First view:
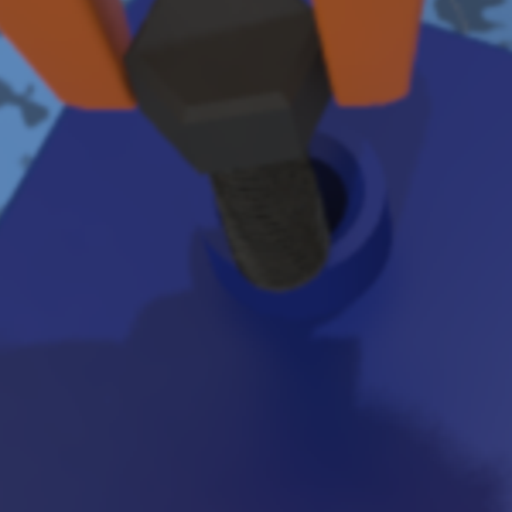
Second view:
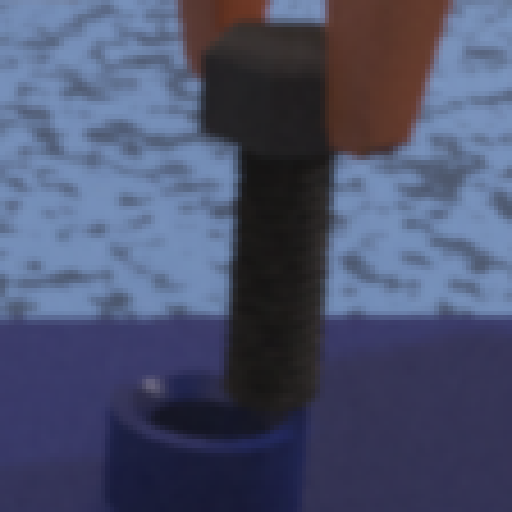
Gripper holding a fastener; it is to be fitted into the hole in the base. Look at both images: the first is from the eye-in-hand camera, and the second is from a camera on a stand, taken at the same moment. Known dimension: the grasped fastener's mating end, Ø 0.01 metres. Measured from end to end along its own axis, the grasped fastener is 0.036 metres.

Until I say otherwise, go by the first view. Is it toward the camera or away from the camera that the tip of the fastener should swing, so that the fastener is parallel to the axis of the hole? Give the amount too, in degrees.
away, 2.2 deg
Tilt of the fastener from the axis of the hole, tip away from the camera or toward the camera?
toward
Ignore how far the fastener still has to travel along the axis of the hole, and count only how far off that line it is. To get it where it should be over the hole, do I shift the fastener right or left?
right
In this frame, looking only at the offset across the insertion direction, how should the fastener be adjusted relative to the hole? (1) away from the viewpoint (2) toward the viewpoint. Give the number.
1
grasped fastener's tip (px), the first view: (282, 251)
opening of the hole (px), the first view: (289, 192)
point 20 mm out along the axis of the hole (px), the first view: (263, 85)
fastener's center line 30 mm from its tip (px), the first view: (236, 78)
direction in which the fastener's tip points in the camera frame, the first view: [0.00, 0.49, 0.87]
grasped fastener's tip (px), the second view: (270, 392)
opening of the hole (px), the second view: (209, 405)
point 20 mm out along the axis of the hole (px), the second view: (226, 211)
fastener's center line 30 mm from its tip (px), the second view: (290, 104)
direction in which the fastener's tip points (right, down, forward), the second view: [-0.06, 0.97, 0.25]
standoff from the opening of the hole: 0.3 mm
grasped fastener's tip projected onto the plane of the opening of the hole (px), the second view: (270, 395)
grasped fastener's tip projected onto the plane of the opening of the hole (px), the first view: (282, 252)
